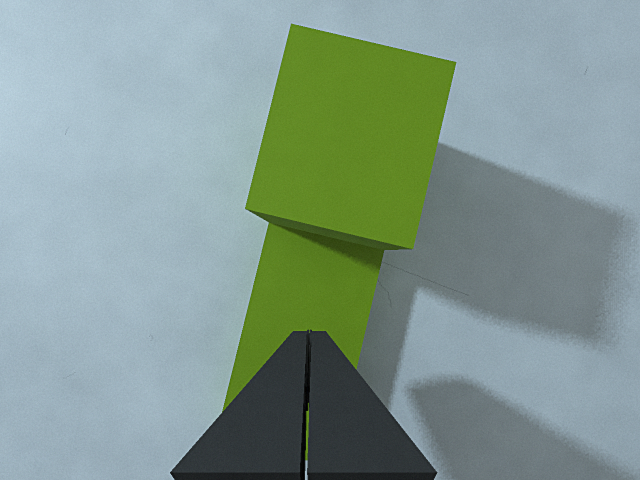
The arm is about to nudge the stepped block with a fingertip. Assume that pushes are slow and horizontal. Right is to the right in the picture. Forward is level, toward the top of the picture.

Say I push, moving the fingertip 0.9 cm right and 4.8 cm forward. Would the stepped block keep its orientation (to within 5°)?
Yes

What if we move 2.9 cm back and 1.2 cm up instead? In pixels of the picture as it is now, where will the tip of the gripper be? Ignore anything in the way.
(308, 439)

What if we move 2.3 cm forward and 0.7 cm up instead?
(309, 281)
